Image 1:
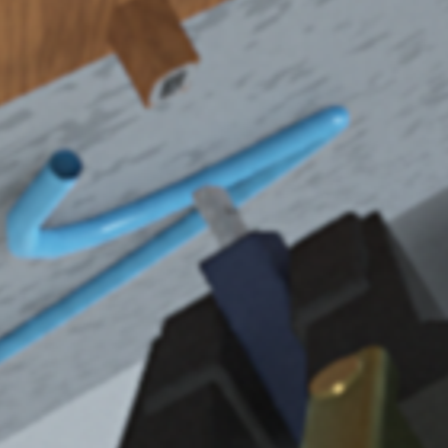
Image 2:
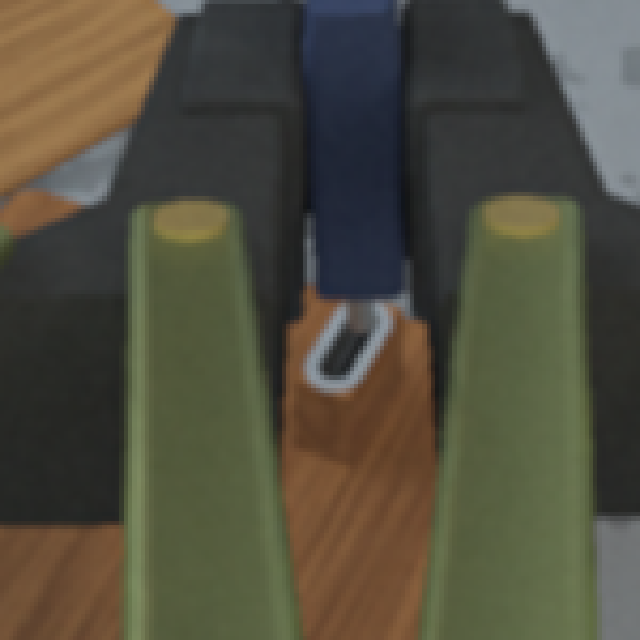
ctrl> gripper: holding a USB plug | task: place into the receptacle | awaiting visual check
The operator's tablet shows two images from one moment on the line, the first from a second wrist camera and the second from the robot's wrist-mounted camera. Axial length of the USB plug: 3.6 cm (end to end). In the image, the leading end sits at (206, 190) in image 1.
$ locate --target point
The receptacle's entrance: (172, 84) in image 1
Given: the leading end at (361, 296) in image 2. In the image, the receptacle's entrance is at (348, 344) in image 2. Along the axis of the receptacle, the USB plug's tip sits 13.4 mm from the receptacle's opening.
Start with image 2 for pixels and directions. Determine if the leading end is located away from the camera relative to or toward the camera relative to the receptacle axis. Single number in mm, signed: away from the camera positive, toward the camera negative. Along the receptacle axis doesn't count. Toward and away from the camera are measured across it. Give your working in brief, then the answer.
Image 2: leading end at (361, 296), receptacle at (348, 344)
Image 1: leading end at (206, 190), receptacle at (172, 84)
Let g be the gap along the axis, d the offset away from image 2's camera, and s the offset to the right in image 2
s ≈ 1.2 mm
In image 2 it looks 3.9 mm out along the axis: 0.65 g + 0.76 d = 3.9
In image 1 it looks 11.8 mm out along the axis: 0.98 g + 0.22 d + 0.04 s = 11.8
Solving: g = 13.4 mm, d = -6.3 mm
Final answer: -6.3
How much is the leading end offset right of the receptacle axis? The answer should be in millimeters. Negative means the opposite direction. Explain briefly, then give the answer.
Leading end at (361, 296), receptacle at (348, 344)
Gap along the axis ≈ 13.4 mm
Pushed straight in, it lands at (363, 399)
Its miss has a component of 13.2 px right
Scale that way ≈ 11.14 px/mm
Offset = 13.2 / 11.14 = 1.2 mm
Final answer: 1.2
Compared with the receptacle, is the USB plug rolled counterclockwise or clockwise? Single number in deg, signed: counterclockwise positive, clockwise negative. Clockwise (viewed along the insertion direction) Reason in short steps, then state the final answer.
Across its leading end, its midline runs from (346, 296) to (376, 296)
Matched to the receptacle, that would run from (348, 291) to (374, 300)
So it's rolled about 26° counterclockwise
Final answer: 26
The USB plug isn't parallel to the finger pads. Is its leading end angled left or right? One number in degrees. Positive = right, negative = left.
1
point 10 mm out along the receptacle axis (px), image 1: (215, 160)
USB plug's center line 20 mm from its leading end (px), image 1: (299, 352)
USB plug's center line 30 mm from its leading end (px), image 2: (352, 28)
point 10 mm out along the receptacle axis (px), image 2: (347, 268)
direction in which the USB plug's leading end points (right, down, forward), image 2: [0.02, 0.82, 0.57]
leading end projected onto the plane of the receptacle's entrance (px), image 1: (148, 84)
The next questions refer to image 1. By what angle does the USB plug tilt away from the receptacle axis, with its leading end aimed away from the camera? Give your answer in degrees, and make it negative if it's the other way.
0
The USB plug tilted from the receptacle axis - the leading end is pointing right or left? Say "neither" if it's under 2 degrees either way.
neither
